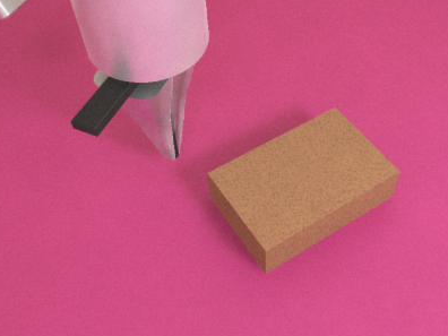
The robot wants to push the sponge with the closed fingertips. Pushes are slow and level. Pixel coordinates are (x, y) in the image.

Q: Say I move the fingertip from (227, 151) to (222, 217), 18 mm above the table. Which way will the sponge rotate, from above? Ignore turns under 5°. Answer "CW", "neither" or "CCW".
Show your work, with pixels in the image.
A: In the image, it goes mostly down.
The center of mass is at (302, 185).
The push's line passes left of the center of mass.
Pushing down, left of the center of mass, turns it counterclockwise.
Answer: CCW
